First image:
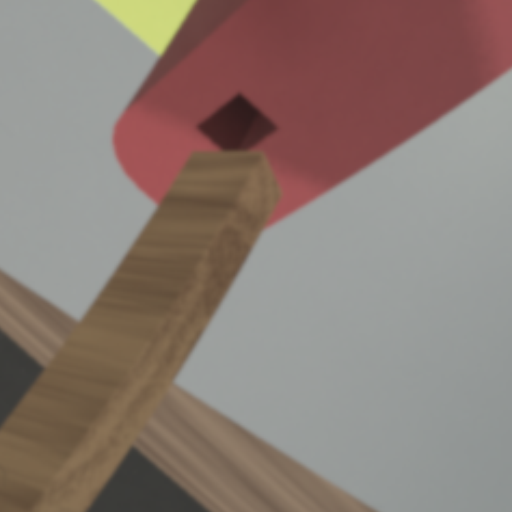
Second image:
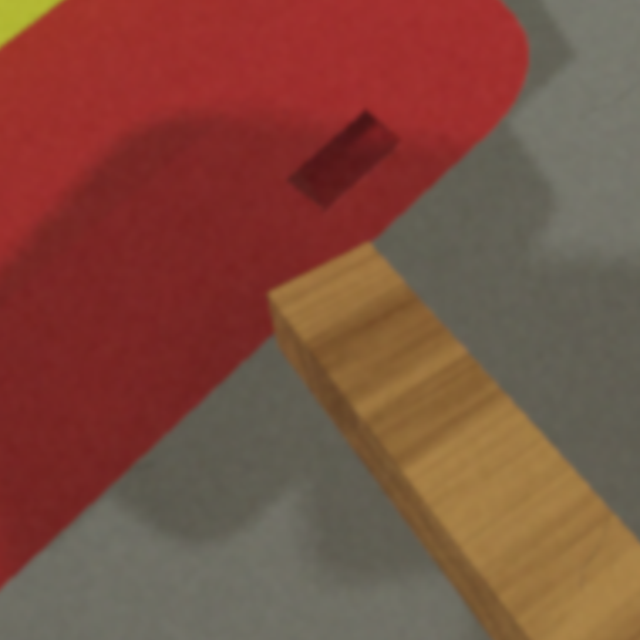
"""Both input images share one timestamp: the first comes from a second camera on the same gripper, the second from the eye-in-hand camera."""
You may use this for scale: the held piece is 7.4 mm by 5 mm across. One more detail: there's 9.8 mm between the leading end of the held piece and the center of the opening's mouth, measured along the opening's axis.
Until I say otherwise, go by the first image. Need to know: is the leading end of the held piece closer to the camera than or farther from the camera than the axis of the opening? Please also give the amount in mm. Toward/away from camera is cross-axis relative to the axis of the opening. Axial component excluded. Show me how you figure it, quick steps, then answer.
The first image: leading end at (237, 172), opening at (235, 128)
The second image: leading end at (324, 293), opening at (346, 161)
Let g be the gap along the axis, d the offset away from the first image's camera, and s the offset to the right in the first image
s ≈ 2.1 mm
In the first image it looks 3.2 mm out along the axis: 0.74 g + 0.67 d - 0.01 s = 3.2
In the second image it looks 7.1 mm out along the axis: 0.65 g - 0.36 d - 0.67 s = 7.1
Solving: g = 9.8 mm, d = -6.0 mm
Answer: 6.0 mm closer
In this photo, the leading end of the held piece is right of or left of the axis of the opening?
right
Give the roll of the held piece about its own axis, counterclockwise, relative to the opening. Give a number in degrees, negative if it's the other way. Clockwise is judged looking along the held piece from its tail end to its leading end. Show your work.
Across its leading end, its midline runs from (203, 171) to (273, 172)
Matched to the opening, that would run from (214, 186) to (261, 157)
So it's rolled about 29° clockwise
Answer: -29
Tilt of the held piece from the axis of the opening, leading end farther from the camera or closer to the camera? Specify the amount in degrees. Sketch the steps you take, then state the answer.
Leading end at (237, 172)
30 mm back along its center line: (51, 457)
If it were straight, that would be at (67, 454)
The difference has a component of 12.3 px farther from the camera
At about 5.37 px/mm, that's 12.3 / 5.37 = 2.3 mm
Its tail end leans asin(2.3 / 30) = 4° that way, so its leading end points closer to the camera
Answer: 4 degrees closer
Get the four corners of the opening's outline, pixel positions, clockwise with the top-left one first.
(195, 127), (238, 93), (278, 128), (232, 161)
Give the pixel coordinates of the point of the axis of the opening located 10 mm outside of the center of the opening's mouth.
(195, 200)
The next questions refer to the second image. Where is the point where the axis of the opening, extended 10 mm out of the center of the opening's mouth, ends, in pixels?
(395, 230)
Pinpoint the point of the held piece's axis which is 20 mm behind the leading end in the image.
(460, 460)
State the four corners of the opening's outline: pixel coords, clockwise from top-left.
(286, 180), (366, 110), (402, 142), (326, 211)
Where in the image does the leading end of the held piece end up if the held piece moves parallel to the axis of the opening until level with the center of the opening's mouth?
(279, 219)
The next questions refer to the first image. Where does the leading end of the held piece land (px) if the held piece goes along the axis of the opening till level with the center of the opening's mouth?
(275, 99)
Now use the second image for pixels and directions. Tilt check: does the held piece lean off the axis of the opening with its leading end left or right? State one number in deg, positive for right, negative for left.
-5
